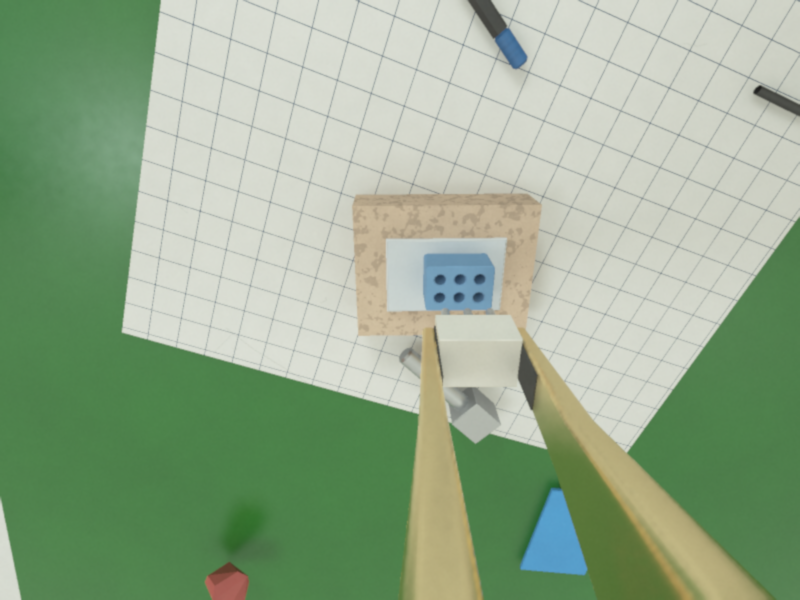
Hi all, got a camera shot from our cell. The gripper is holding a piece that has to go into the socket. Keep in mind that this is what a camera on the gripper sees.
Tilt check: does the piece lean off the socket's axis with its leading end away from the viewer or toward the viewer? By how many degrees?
away, 1°
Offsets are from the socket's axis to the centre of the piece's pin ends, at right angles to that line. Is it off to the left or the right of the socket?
left
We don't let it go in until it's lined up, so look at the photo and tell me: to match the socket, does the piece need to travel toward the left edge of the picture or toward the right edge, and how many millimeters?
Toward the right edge, 1.4 mm
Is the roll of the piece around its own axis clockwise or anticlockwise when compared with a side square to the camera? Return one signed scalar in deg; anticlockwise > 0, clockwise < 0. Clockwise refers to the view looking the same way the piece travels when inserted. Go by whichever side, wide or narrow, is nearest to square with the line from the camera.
-18
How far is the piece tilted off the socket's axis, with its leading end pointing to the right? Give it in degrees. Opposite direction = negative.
+1
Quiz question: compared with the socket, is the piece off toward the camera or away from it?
Away from it
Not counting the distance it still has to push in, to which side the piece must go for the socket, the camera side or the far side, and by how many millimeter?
To the camera side, 2.5 mm.
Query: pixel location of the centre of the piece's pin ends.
(466, 321)
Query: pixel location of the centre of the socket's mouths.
(459, 289)
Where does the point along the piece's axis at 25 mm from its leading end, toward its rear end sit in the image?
(477, 358)
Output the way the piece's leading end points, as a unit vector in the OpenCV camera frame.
[0.00, -0.41, 0.91]
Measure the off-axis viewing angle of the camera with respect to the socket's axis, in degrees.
25°
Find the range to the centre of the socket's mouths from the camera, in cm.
18.8 cm
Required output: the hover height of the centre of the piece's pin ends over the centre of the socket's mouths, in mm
23.2 mm
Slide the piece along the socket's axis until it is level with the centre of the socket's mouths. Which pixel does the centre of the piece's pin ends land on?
(458, 295)
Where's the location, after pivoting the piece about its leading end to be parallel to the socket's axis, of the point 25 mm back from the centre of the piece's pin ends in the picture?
(478, 359)
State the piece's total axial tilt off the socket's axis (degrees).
1°
